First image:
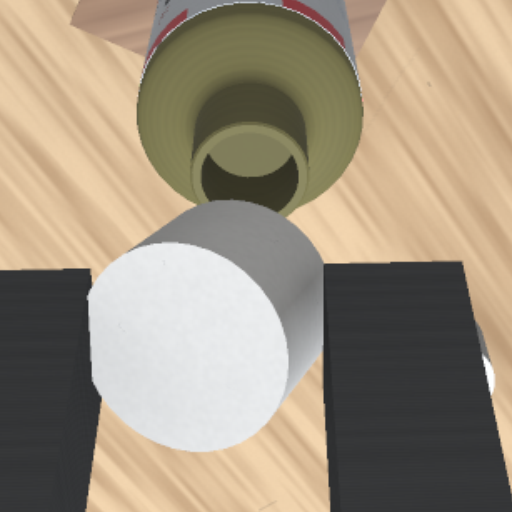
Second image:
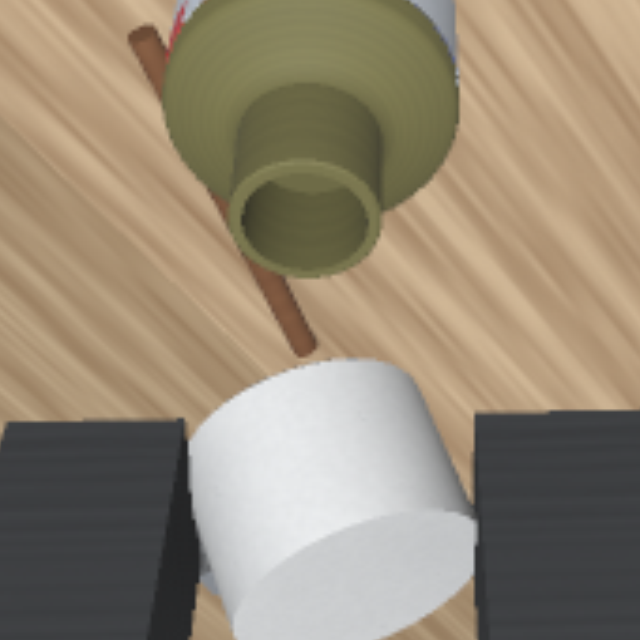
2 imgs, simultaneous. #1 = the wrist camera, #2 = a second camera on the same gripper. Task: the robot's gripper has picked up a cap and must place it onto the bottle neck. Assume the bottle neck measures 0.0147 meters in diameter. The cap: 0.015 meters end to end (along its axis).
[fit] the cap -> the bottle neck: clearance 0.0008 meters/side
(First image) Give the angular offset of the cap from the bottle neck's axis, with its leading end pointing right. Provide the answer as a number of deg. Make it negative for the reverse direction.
+20

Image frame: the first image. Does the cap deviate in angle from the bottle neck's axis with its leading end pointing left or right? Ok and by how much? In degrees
20° right

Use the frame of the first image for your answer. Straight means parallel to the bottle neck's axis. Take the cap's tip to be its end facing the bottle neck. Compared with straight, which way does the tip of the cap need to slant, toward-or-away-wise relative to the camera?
Toward the camera

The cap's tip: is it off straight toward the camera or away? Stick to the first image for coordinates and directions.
Away, by 10°.
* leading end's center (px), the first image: (239, 295)
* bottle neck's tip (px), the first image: (249, 177)
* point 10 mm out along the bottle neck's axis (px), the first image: (249, 215)
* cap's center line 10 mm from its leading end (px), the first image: (202, 330)
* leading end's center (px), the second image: (302, 436)
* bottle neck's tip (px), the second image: (305, 223)
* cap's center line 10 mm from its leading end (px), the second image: (342, 536)
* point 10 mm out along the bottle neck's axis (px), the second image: (300, 292)
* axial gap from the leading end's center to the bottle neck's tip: 2.78 cm
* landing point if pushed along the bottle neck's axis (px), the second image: (314, 223)
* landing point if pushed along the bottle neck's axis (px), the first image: (242, 177)
